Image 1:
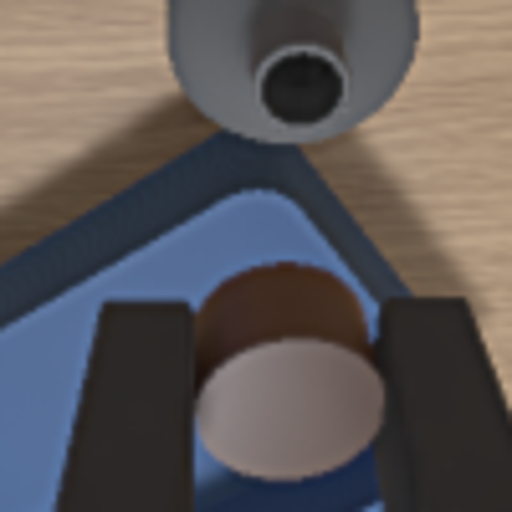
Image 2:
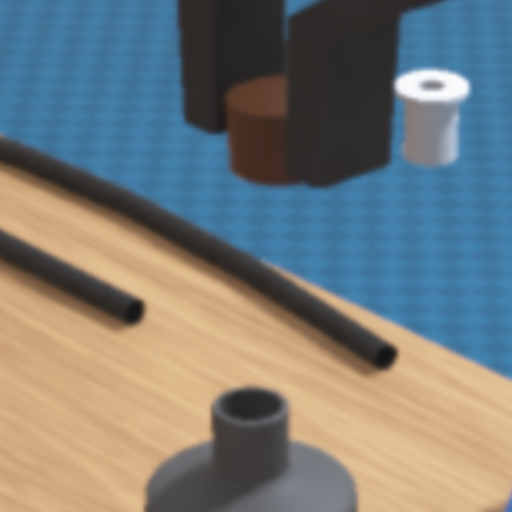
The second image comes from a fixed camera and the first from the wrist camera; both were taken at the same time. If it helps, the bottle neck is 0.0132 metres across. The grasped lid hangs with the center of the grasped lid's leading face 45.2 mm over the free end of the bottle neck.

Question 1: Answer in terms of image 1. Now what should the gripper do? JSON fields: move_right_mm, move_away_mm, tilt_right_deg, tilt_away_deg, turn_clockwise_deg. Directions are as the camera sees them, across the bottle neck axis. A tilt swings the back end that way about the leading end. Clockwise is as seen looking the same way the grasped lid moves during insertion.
{"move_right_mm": 5.6, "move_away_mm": -2.1, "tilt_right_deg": -3, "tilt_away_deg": 0, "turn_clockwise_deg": 0}
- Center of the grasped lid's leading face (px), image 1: (278, 331)
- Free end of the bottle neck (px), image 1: (301, 89)
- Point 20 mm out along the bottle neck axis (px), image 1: (313, 171)
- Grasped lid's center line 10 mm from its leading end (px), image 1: (289, 398)
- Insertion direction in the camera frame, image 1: [0.00, -0.48, 0.88]
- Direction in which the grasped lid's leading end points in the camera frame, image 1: [-0.05, -0.47, 0.88]
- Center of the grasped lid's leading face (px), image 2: (283, 165)
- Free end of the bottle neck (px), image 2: (250, 404)
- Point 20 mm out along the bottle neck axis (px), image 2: (249, 298)
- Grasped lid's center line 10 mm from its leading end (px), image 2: (281, 107)
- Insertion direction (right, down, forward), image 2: [-0.03, 0.90, 0.44]
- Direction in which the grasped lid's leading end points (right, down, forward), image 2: [0.01, 0.91, 0.41]
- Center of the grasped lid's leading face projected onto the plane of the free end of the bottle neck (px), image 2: (283, 411)
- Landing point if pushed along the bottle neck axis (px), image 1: (260, 108)
